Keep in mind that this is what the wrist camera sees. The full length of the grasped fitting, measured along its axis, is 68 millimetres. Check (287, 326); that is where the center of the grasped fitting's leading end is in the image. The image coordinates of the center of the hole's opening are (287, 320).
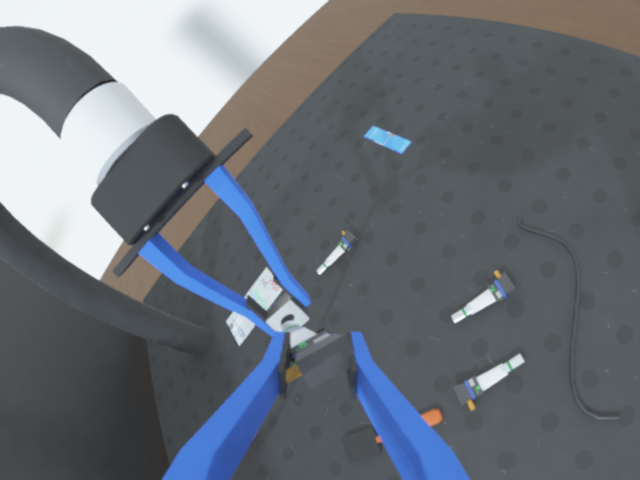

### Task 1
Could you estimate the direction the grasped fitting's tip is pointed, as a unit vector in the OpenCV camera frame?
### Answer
[-0.30, 0.05, 0.95]

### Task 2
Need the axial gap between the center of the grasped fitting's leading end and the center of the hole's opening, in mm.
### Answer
25.6 mm

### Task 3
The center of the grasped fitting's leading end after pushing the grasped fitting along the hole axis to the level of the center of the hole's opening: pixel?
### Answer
(288, 309)

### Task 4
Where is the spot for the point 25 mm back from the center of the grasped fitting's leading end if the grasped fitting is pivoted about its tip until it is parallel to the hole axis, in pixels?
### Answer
(286, 347)

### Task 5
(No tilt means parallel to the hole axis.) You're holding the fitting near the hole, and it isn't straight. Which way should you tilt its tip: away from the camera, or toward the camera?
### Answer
toward

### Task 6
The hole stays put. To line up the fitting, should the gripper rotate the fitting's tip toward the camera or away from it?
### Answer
Rotate the tip 14° toward the camera.

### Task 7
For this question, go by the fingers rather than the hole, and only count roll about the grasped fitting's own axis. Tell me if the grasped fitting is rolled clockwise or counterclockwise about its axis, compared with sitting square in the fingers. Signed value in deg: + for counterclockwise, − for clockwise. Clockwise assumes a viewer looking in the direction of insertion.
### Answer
26

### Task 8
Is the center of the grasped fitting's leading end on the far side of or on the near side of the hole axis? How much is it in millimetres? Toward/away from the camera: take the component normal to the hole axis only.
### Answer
Near side, 7.7 mm

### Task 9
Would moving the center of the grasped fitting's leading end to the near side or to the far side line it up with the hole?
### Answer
Far side

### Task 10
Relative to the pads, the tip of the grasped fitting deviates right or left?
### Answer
Left

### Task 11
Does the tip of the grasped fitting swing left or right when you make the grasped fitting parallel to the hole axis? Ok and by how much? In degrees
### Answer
Right, 13°

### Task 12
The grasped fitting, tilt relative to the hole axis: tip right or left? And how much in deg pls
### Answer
Left, 13°

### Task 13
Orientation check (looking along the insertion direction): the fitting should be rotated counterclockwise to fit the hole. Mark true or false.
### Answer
True

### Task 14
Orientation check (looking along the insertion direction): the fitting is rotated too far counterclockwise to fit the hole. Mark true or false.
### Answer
False
